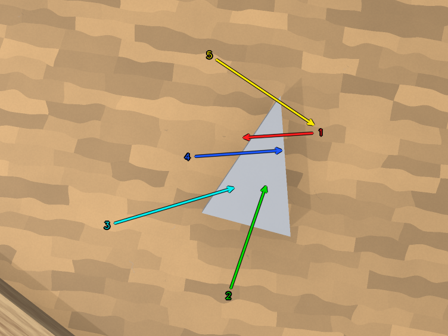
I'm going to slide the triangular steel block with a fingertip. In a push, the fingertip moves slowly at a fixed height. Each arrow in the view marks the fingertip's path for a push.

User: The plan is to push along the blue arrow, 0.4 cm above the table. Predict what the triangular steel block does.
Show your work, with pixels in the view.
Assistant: The push goes from (195, 156) to (280, 150).
In the view, it goes mostly right.
The center of mass is at (255, 181).
The push's line passes above the center of mass.
Pushing right, above the center of mass, turns it clockwise.
Answer: It slides, and turns clockwise by about 40° (seen from above).
